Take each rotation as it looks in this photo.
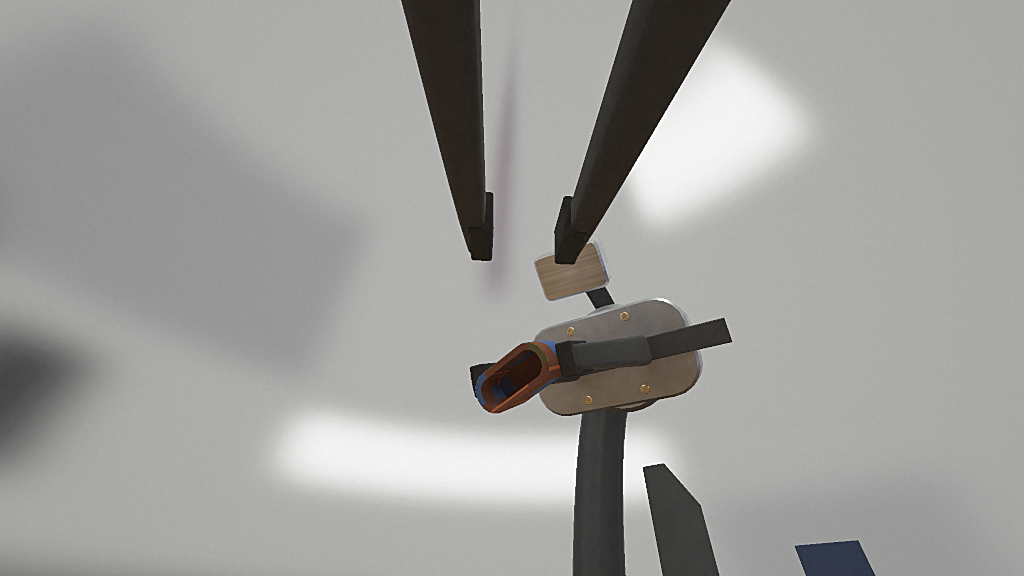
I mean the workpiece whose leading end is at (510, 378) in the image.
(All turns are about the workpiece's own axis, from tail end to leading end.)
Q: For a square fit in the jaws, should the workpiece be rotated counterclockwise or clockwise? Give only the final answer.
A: clockwise
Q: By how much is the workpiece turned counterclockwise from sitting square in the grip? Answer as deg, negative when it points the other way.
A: 21.0
